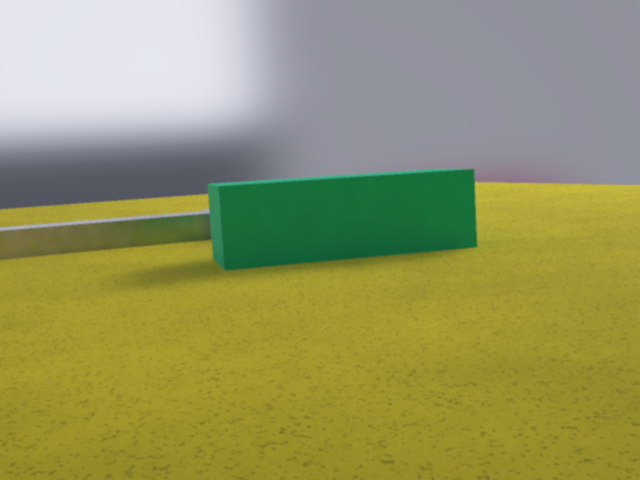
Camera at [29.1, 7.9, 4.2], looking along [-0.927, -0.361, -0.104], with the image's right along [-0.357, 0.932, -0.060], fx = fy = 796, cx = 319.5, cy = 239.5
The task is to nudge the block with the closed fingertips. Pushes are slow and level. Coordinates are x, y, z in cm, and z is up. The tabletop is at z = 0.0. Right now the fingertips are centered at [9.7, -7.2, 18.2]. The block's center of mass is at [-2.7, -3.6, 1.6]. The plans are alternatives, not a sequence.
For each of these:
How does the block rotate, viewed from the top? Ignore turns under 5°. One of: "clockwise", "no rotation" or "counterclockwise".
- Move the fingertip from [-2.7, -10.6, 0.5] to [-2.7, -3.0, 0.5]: counterclockwise
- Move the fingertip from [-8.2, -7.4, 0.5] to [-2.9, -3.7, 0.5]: no rotation
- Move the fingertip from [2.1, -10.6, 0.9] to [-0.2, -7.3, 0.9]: no rotation
